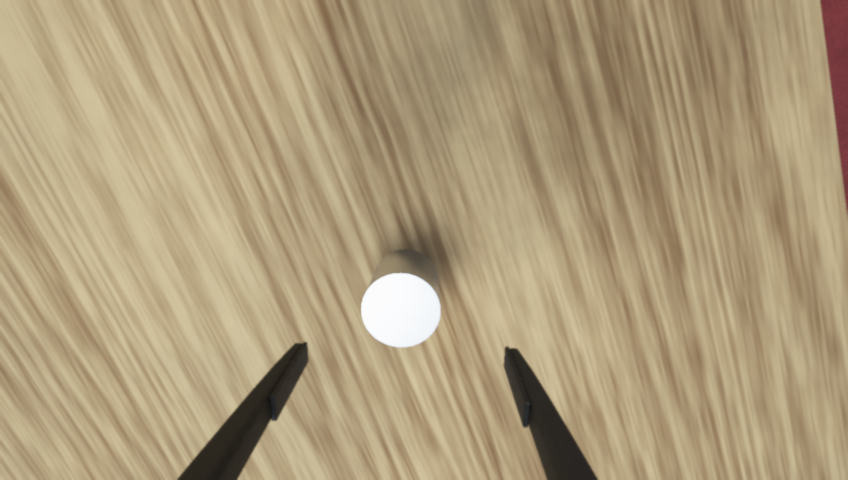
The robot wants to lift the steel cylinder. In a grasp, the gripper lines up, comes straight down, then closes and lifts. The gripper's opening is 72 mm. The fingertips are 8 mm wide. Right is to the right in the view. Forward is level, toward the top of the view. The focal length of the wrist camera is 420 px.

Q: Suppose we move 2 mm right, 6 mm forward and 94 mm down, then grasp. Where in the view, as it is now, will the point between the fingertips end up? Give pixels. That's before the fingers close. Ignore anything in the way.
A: (417, 264)

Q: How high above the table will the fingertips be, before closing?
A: 20 mm

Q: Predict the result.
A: A finger catches its edge, and pushes it aside.

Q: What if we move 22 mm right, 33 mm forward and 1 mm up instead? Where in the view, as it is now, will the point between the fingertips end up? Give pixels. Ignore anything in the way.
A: (467, 268)

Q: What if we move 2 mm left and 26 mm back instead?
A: (402, 415)
